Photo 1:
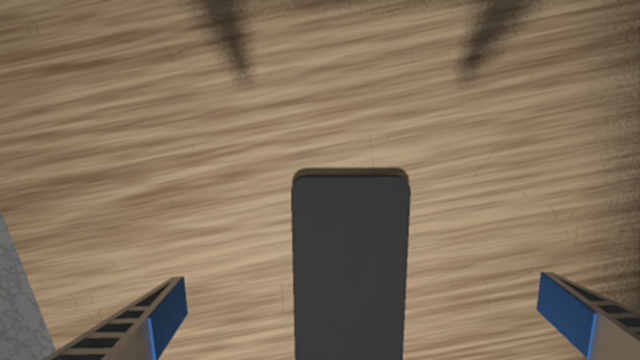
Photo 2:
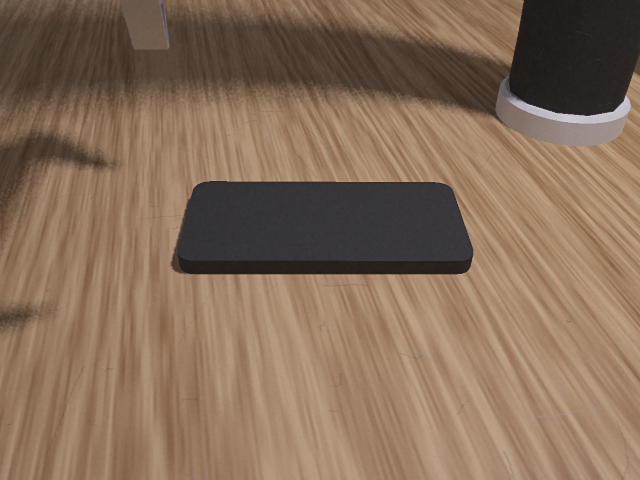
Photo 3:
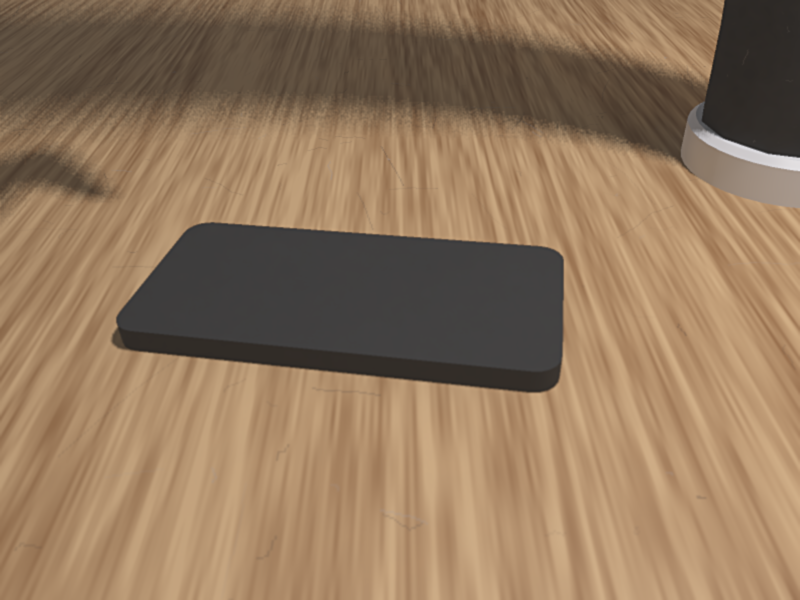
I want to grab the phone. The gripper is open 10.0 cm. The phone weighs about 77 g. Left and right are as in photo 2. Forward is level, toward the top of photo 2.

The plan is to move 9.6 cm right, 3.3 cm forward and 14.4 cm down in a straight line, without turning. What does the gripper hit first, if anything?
The phone
